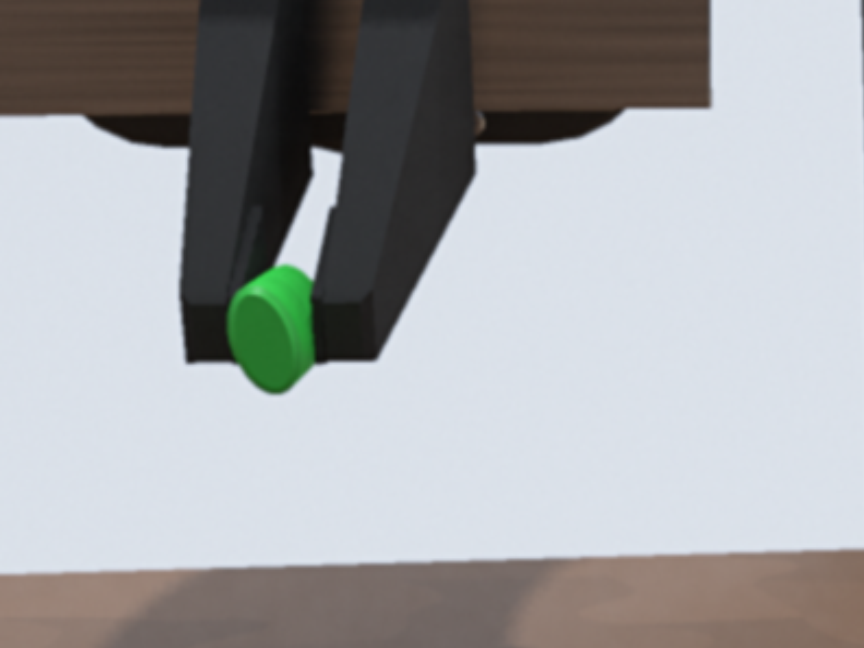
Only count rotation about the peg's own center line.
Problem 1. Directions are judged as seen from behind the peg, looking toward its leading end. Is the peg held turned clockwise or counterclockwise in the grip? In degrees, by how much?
16.4° clockwise
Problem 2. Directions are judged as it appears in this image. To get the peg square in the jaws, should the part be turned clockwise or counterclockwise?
clockwise
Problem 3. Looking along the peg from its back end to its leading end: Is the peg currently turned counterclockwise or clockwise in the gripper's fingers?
clockwise
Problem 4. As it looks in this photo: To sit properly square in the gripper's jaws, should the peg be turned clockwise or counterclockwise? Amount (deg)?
16.4° clockwise
